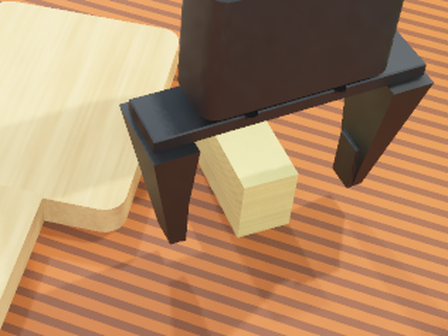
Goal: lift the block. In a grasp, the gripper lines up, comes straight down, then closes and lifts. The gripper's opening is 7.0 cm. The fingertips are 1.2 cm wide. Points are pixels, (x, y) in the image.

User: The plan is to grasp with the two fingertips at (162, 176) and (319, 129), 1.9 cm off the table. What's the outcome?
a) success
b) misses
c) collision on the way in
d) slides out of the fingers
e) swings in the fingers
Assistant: a
